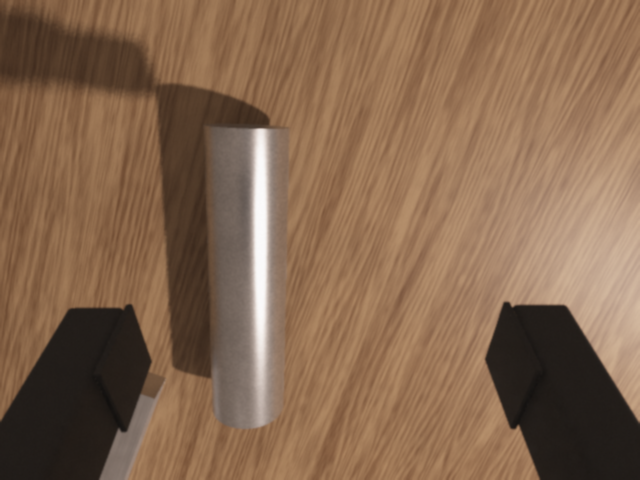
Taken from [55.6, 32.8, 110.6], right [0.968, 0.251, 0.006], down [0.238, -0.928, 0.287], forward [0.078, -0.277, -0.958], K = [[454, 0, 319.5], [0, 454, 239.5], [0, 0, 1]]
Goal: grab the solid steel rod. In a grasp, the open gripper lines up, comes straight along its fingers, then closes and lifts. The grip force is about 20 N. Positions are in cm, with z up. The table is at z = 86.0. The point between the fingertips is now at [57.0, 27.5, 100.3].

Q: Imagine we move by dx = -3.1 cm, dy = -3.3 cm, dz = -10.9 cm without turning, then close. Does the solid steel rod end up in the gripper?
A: No.

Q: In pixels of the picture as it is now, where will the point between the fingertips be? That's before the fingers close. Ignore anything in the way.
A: [240, 270]

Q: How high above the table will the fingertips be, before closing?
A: 3.4 cm
